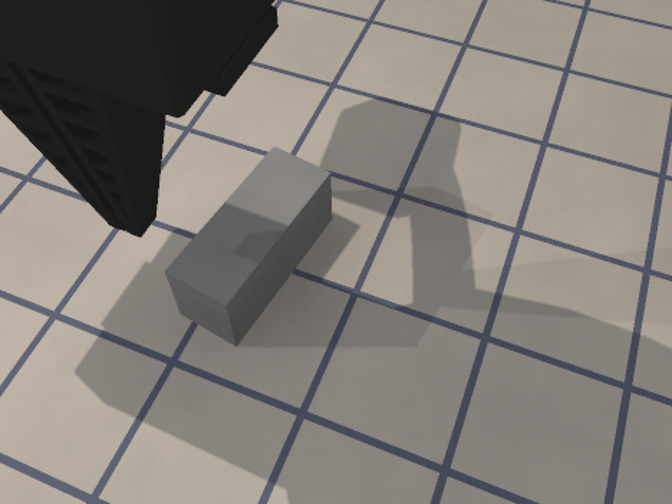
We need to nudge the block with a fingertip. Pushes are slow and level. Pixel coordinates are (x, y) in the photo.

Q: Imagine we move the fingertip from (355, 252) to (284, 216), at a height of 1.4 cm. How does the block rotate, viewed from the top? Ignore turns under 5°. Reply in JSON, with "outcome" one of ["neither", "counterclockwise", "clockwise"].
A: {"outcome": "counterclockwise"}
